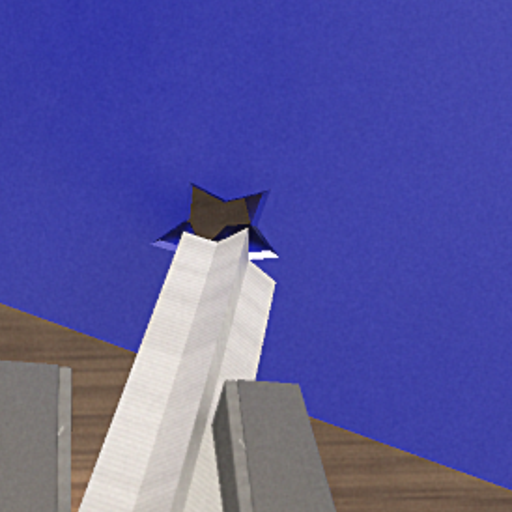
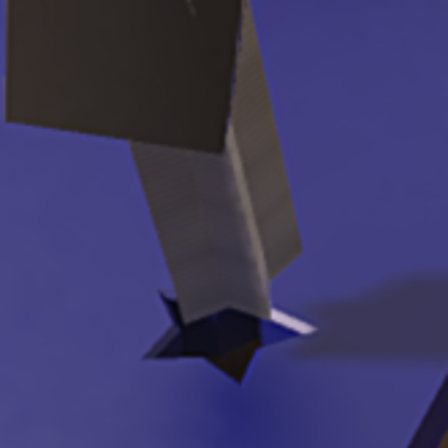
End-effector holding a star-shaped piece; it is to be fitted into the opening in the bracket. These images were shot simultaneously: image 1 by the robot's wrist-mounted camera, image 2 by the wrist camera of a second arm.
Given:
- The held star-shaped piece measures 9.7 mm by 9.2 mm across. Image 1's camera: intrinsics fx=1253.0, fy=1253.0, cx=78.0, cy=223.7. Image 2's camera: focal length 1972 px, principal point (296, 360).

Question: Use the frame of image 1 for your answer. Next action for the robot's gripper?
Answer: Tilt the star-shaped piece's tail end 13° to the right and 10° further from the camera, pivoting on its tip. Turn it 19° clockwise, as seen from its tail end. Shift the star-shaped piece 1 mm nearer to the camera. Then guide it straight in.
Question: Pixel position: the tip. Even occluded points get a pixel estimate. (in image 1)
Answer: (221, 268)
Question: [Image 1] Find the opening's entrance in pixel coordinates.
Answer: (219, 233)
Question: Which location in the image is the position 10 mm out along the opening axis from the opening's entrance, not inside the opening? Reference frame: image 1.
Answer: (231, 294)
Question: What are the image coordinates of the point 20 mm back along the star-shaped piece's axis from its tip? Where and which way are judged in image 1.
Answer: (187, 384)
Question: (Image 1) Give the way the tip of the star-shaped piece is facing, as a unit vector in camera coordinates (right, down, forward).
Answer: [0.24, -0.43, 0.87]
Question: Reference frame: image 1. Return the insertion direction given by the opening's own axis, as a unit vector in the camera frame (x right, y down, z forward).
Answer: [-0.02, -0.54, 0.84]
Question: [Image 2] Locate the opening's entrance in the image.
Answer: (224, 325)
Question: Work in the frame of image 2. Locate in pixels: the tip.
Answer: (233, 274)
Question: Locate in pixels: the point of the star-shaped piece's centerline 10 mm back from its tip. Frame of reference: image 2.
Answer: (208, 183)
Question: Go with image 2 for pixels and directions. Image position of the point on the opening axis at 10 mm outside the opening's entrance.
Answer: (216, 212)
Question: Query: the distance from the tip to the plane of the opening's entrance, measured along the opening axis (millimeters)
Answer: 5
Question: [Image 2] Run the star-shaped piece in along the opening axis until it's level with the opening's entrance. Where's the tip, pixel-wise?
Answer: (236, 327)
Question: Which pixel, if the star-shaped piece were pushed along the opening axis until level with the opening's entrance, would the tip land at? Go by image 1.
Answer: (216, 240)
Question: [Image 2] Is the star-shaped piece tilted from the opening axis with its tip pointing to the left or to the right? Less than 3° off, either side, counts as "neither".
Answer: Right
